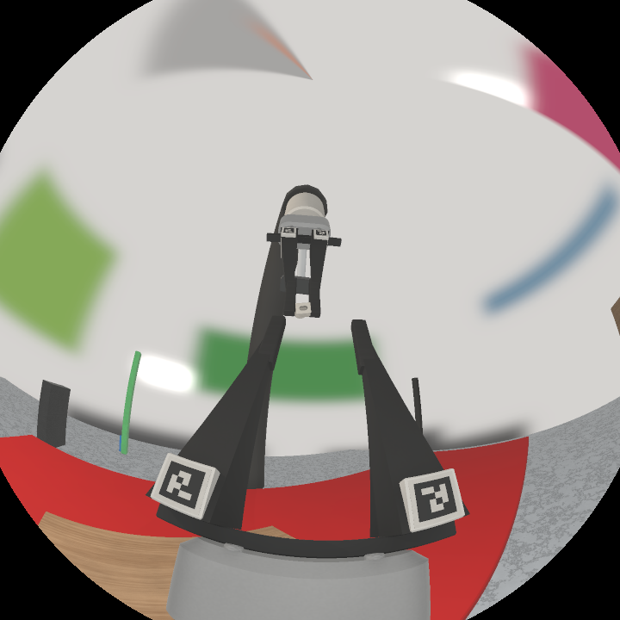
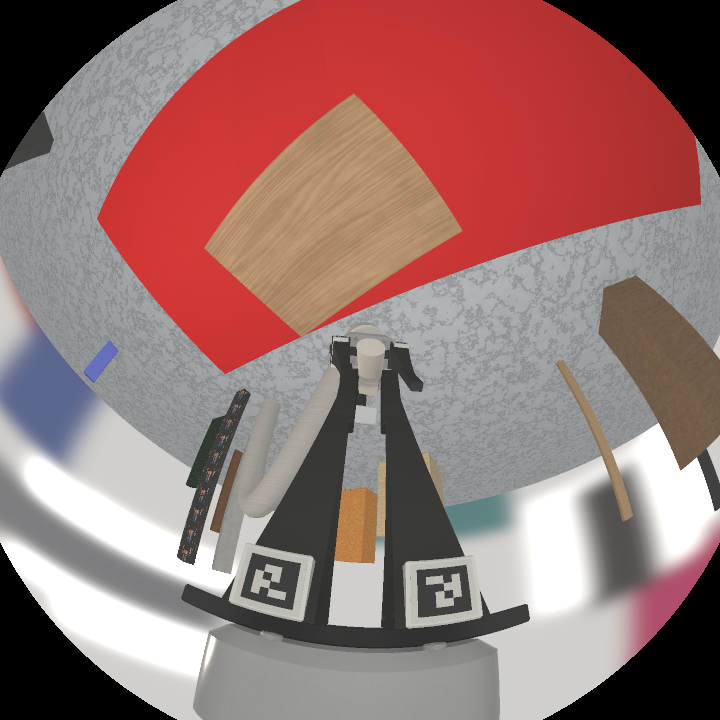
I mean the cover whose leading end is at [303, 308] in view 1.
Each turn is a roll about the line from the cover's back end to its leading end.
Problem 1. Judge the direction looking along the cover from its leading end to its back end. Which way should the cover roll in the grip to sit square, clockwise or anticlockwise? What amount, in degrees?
clockwise, 8°
